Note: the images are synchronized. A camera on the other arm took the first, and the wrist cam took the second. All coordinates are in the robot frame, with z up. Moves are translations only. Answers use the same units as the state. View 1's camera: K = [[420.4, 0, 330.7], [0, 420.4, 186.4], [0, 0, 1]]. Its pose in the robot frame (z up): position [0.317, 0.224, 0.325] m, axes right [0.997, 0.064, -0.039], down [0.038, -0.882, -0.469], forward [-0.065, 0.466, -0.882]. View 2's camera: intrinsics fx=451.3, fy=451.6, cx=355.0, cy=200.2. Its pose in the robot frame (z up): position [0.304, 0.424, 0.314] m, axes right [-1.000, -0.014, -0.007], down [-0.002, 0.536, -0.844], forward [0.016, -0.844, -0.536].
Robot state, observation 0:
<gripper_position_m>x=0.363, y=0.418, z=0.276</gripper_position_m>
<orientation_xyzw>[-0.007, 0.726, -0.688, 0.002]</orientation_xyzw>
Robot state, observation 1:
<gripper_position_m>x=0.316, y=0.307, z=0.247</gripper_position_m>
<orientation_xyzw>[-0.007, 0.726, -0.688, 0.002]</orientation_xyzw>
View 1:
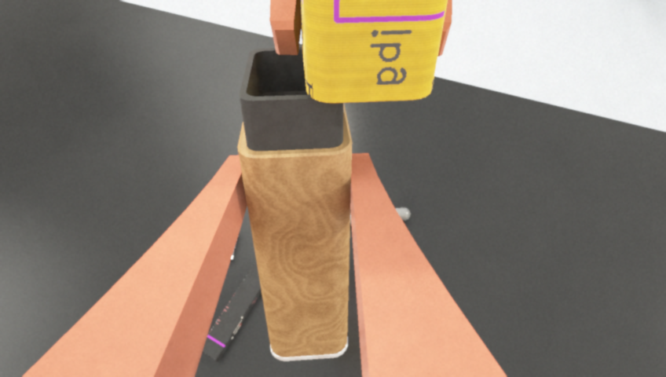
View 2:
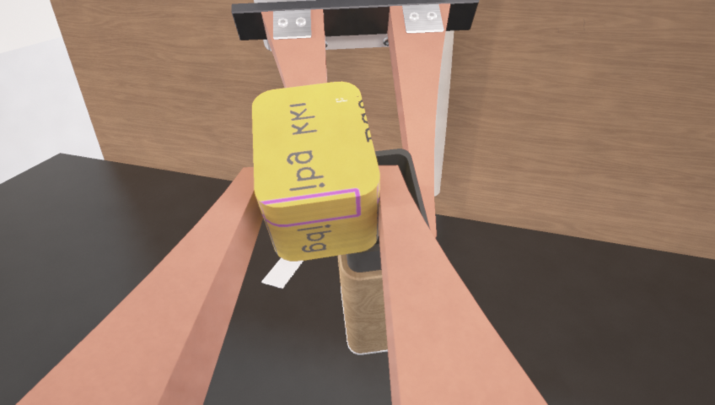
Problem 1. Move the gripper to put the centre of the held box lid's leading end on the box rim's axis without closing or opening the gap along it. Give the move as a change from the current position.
x=-0.019, y=-0.001, z=0.001
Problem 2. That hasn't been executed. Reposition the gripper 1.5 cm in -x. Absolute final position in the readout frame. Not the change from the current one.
x=0.301, y=0.307, z=0.247
